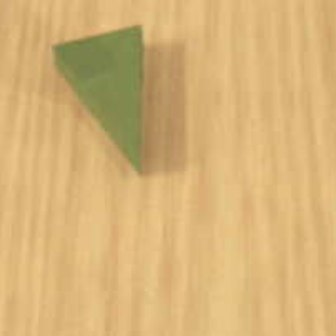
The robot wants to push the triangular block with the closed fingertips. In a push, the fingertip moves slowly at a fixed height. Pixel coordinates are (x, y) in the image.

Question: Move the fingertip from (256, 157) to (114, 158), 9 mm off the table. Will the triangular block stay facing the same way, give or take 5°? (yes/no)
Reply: no
